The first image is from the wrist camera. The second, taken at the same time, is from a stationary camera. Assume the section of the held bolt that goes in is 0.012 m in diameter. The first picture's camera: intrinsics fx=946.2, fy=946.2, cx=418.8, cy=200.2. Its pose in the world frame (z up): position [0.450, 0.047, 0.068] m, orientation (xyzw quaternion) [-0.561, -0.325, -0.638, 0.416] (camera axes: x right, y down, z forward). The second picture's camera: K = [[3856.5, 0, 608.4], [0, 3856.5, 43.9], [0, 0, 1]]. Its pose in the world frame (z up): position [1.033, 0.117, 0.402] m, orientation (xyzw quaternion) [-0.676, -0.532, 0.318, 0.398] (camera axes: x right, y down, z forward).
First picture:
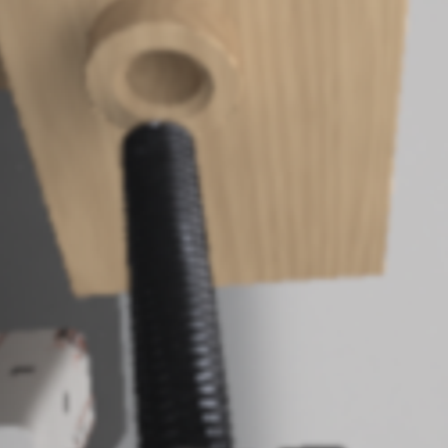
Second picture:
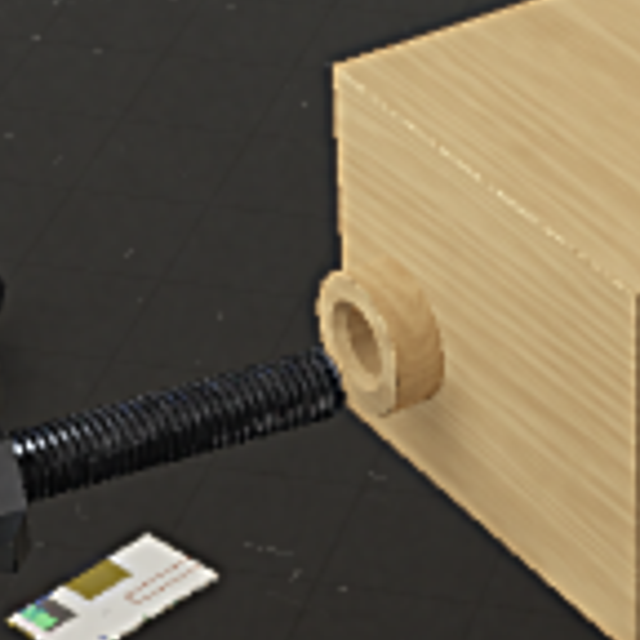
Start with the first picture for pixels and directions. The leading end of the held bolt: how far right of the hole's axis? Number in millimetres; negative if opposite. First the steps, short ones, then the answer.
Tip at (157, 144), hole at (164, 86)
Gap along the axis ≈ 8.6 mm
Pushed straight in, it lands at (159, 108)
Its miss has a component of 3.5 px left
Scale that way ≈ 6.29 px/mm
Offset = 3.5 / 6.29 = 0.6 mm
So: -0.6
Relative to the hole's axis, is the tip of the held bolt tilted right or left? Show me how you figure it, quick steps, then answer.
Tip at (157, 144)
50 mm back along its center line: (183, 417)
If it were straight, that would be at (142, 422)
The difference has a component of 40.2 px right
At about 8.18 px/mm, that's 40.2 / 8.18 = 4.9 mm
Its tail end leans asin(4.9 / 50) = 6° that way, so its tip points left
So: left
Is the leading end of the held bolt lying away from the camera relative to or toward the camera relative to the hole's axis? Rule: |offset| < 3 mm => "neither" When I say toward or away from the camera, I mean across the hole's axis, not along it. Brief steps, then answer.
The first picture: tip at (157, 144), hole at (164, 86)
The second picture: tip at (327, 381), hole at (356, 345)
Let g be the gap along the axis, d the offset away from the first picture's camera, and s the offset to the right in the first picture
s ≈ -0.6 mm
In the first picture it looks 9.3 mm out along the axis: 0.66 g + 0.75 d = 9.3
In the second picture it looks 6.6 mm out along the axis: 0.91 g - 0.29 d - 0.3 s = 6.6
Solving: g = 8.6 mm, d = 4.8 mm
So: away
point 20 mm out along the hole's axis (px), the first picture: (159, 175)
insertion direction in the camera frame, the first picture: [-0.14, -0.74, 0.66]
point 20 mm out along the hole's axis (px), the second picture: (251, 384)
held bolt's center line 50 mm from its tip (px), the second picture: (53, 458)
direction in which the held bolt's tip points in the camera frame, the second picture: [0.82, -0.19, 0.54]
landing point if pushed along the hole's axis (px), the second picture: (371, 364)
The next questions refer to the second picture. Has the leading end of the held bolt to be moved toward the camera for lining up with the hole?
no
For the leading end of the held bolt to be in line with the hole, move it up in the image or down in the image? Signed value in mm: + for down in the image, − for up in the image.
-3.9
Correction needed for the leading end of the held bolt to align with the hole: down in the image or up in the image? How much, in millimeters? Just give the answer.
up, 3.9 mm
